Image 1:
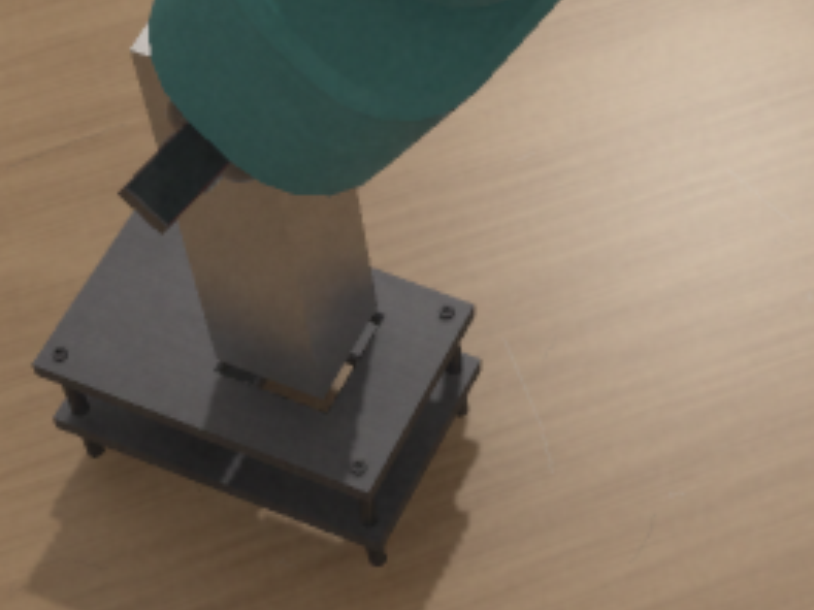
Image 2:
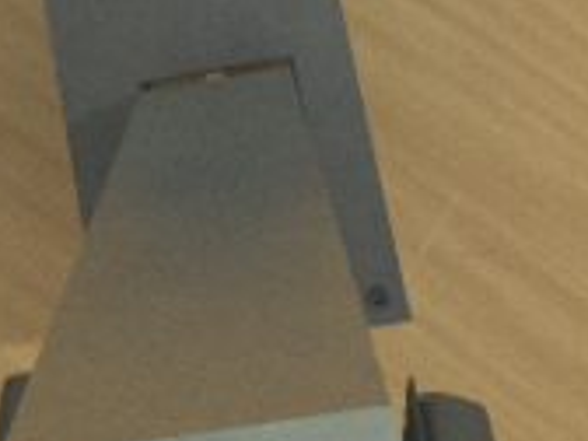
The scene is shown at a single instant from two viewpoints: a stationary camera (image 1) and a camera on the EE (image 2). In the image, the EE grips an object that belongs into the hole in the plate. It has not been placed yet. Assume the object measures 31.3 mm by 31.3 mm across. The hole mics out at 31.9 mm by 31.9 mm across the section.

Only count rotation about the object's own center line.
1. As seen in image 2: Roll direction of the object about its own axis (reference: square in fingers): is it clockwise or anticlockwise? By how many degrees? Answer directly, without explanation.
anticlockwise, 11°
